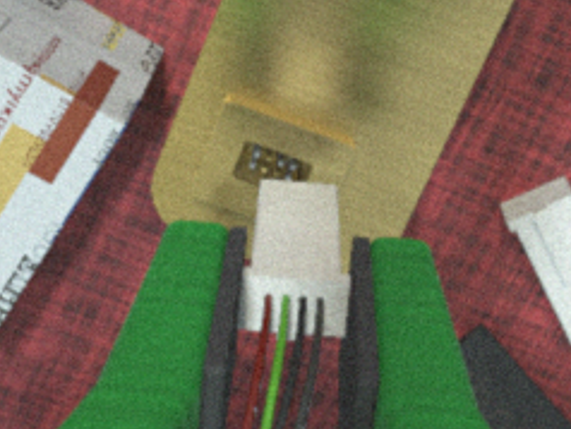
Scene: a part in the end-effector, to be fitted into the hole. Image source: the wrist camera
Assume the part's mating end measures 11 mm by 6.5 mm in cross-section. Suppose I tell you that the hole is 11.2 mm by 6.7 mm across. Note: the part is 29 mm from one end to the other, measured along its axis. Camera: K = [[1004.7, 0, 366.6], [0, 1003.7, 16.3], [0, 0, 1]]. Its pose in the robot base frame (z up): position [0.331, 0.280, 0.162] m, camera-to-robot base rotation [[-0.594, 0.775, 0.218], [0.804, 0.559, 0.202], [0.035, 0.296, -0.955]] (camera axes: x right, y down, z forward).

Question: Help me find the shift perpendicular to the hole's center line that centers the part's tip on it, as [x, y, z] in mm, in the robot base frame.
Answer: [2.6, -3.2, 0.0]
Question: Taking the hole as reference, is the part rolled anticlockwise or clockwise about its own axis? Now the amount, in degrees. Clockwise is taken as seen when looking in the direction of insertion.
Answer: 16 deg anticlockwise
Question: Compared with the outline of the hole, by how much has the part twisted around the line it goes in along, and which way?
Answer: Anticlockwise, 16°.
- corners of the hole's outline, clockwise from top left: [245, 140], [314, 164], [298, 201], [230, 177]
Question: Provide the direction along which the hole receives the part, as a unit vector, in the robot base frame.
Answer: [0.00, 0.00, -1.00]
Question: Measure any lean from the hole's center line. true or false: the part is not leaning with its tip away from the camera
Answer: false
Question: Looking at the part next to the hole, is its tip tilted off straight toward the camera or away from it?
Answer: Its tip is tilted off away from the camera.
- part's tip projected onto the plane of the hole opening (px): [299, 169]
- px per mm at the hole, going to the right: 6.5
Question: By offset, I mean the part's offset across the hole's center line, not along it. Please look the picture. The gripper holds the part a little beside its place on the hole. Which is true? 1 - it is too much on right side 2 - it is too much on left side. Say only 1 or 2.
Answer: 1
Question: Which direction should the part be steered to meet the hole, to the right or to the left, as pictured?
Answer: It should be steered to the left.
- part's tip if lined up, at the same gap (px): [268, 203]
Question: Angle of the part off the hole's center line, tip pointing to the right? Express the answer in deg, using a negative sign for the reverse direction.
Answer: -1
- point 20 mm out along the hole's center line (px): [264, 236]
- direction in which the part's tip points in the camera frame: [-0.05, -0.25, 0.97]
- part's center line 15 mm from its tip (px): [295, 251]
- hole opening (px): [272, 171]
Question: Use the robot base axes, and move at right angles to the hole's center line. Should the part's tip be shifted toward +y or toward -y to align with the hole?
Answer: -y
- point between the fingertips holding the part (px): [293, 292]
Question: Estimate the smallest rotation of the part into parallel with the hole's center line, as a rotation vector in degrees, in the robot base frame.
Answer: [-1, 3, 0]
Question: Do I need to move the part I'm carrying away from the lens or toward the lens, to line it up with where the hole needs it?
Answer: I need to move it away from the lens.
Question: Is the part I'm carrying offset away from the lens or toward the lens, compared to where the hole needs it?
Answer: It's offset toward the lens.
